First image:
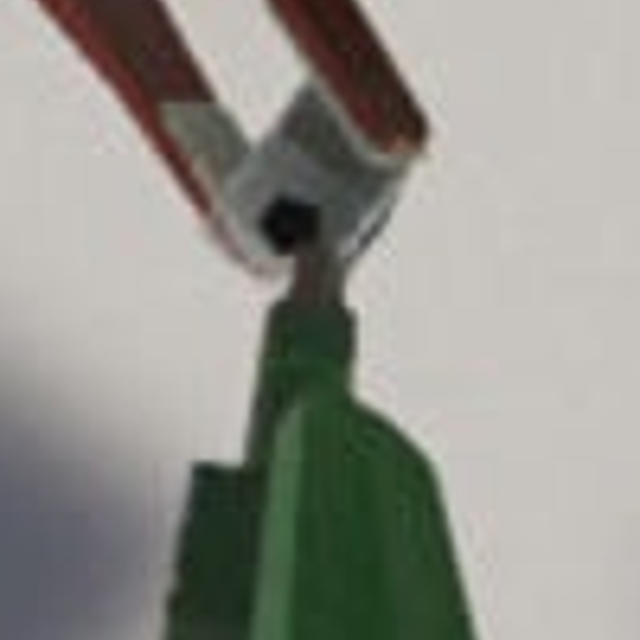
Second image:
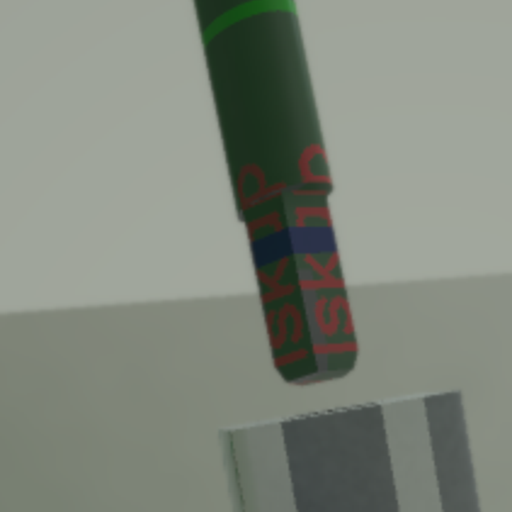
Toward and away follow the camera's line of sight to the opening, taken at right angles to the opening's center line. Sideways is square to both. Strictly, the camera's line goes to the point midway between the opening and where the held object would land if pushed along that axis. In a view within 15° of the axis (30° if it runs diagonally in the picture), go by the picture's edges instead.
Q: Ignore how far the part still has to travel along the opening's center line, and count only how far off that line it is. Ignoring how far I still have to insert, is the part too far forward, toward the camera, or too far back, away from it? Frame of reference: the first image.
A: It's too far back.
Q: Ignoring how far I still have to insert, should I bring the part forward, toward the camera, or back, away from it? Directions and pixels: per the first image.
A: I should bring it forward.
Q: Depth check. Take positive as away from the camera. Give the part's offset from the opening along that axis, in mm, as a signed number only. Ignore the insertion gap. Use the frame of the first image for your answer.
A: +0.8
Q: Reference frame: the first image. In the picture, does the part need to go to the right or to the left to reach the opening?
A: It needs to go to the left.
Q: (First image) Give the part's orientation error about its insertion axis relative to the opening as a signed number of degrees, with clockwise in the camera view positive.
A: -27°
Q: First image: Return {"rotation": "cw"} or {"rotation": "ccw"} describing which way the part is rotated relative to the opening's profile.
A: {"rotation": "ccw"}
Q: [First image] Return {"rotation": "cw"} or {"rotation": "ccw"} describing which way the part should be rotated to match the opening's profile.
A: {"rotation": "cw"}
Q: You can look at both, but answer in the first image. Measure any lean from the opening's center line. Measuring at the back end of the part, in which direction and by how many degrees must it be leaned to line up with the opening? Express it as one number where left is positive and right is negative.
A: +9°
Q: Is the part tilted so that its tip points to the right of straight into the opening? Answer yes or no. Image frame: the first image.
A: no
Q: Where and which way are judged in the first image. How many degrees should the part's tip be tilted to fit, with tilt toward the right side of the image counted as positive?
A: 9°
